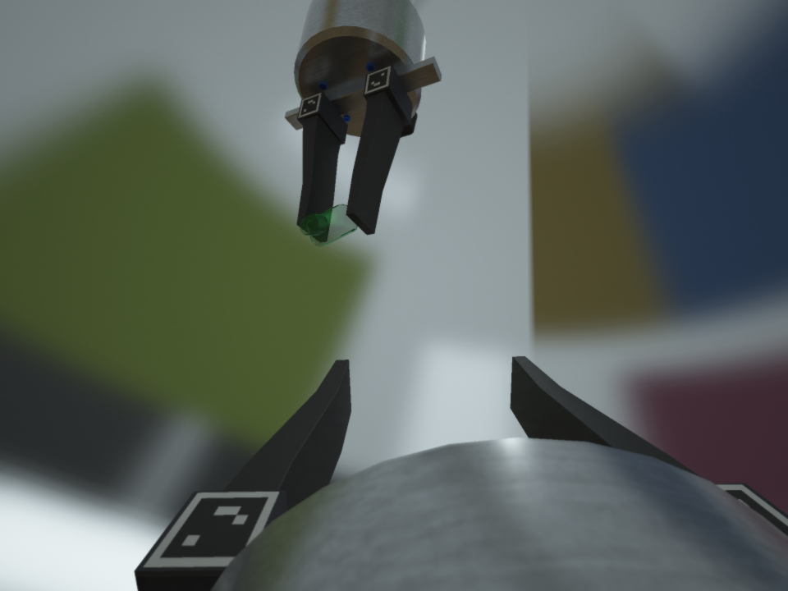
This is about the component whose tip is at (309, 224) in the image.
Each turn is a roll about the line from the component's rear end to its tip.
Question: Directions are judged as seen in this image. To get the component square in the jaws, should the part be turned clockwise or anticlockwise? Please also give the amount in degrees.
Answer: clockwise, 14°
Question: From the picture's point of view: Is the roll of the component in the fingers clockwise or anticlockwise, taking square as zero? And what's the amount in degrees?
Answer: anticlockwise, 14°
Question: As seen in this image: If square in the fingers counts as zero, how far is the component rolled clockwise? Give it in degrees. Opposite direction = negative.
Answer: -14
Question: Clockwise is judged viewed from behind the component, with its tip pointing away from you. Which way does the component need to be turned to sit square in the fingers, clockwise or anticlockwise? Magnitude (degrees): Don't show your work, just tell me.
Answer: anticlockwise, 14°
